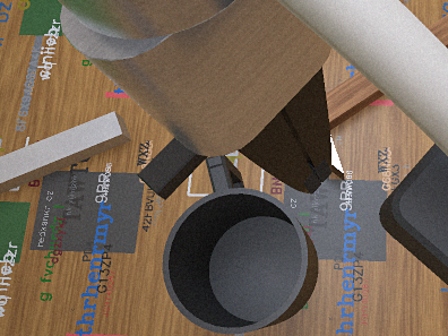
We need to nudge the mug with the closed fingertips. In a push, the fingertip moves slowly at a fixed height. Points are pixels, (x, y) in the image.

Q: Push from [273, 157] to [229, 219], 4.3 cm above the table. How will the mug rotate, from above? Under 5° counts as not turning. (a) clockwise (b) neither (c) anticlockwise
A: c
